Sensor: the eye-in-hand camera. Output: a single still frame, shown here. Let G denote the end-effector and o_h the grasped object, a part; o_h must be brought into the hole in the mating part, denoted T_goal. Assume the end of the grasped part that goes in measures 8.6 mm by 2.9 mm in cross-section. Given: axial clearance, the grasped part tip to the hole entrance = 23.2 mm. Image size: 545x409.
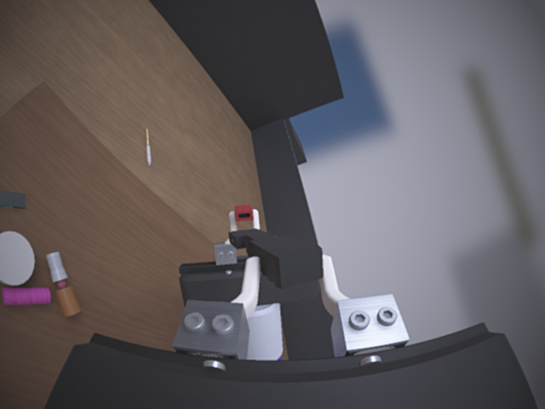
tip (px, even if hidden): (237, 232)
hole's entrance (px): (244, 215)
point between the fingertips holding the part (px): (288, 261)
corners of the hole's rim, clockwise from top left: (238, 213), (250, 212), (250, 217), (238, 218)
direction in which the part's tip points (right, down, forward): [-0.34, -0.02, 0.94]
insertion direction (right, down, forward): [-0.14, -0.18, 0.97]
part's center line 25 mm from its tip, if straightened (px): (238, 244)
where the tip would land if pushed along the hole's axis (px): (236, 223)

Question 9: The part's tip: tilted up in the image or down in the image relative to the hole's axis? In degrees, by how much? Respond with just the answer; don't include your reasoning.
9° down

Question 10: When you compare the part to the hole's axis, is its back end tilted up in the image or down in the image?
up

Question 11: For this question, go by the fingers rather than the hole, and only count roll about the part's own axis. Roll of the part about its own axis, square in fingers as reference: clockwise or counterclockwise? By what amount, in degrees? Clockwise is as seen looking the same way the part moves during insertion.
4° counterclockwise

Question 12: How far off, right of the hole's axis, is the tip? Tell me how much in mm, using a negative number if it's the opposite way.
-6

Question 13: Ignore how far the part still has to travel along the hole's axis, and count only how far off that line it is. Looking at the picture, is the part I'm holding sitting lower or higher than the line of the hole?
lower

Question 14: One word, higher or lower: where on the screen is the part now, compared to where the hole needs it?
lower

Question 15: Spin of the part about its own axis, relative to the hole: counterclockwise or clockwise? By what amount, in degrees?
0°
